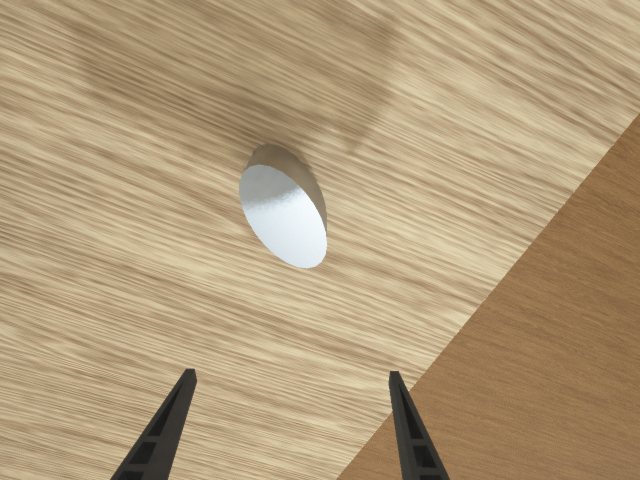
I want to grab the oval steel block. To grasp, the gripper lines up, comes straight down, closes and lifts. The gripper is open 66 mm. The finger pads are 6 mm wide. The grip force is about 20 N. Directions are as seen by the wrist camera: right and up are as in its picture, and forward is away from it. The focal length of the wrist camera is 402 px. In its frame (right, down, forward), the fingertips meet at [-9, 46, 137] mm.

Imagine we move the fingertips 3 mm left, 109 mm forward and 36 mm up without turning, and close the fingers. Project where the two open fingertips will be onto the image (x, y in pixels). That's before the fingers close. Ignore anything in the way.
[246, 256] and [354, 257]

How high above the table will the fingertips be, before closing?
22 mm

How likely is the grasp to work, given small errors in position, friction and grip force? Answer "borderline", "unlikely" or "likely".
unlikely

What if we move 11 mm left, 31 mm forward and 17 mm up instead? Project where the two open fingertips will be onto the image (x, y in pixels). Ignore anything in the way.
[192, 308] and [350, 310]

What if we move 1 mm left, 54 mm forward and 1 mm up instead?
[229, 334] and [368, 336]

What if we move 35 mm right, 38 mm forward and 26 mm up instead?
[302, 285] and [453, 286]

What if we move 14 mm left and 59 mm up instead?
[154, 202] and [347, 203]

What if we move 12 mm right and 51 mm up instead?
[230, 224] and [423, 226]

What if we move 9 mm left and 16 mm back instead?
[149, 392] and [367, 395]

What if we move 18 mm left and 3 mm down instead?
[142, 382] and [335, 385]

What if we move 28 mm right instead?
[278, 374] and [472, 377]
